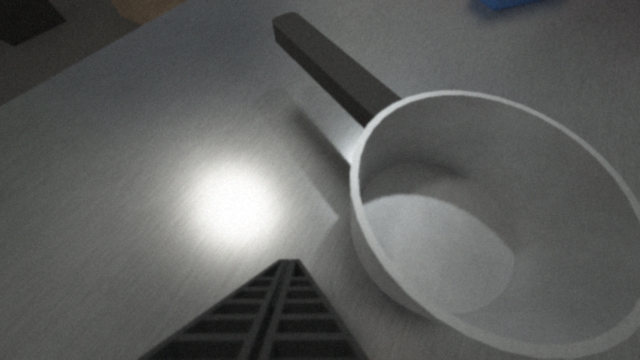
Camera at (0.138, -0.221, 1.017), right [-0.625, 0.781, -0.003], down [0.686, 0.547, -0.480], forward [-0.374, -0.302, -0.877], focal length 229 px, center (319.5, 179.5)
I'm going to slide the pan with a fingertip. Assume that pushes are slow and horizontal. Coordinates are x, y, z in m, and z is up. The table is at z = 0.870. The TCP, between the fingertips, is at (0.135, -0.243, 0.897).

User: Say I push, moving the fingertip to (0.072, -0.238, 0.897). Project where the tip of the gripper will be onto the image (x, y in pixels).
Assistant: (366, 185)

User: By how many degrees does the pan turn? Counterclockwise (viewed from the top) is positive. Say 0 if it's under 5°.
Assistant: -10

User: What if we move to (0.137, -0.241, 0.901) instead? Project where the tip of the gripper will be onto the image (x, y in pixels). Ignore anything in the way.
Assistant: (287, 273)
